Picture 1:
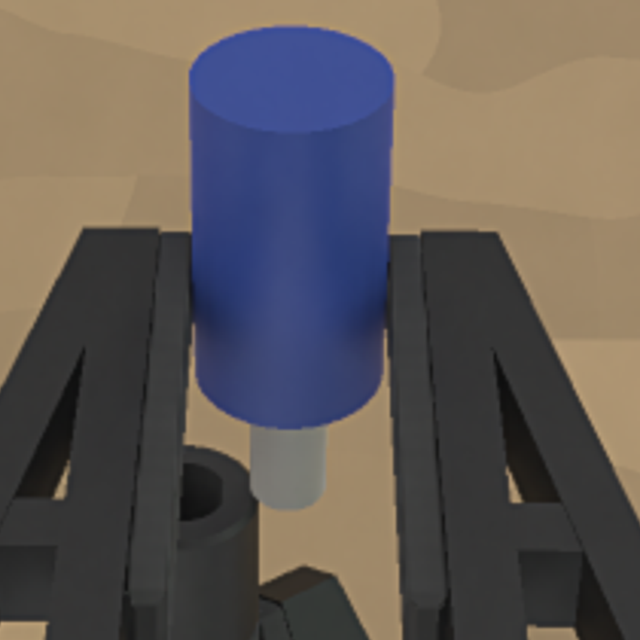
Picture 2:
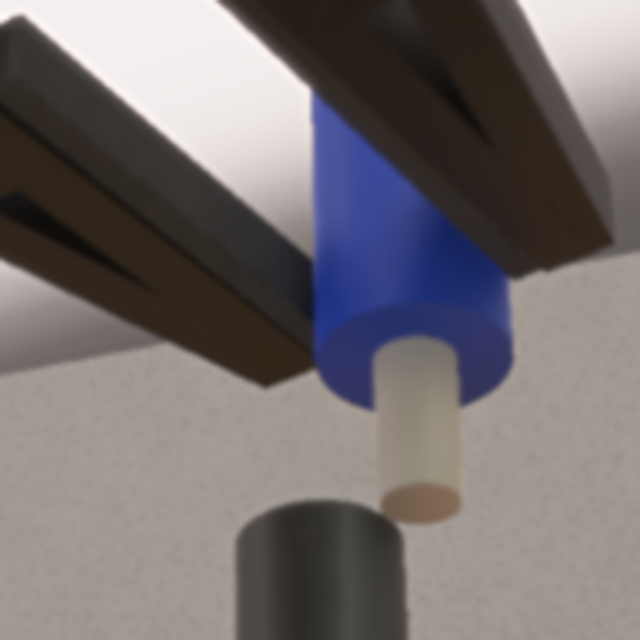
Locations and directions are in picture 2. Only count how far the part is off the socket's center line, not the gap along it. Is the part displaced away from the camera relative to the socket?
No

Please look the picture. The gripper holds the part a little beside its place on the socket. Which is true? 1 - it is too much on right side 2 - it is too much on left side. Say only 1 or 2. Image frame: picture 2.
1

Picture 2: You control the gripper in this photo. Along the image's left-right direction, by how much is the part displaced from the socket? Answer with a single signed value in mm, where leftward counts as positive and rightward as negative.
-6 mm
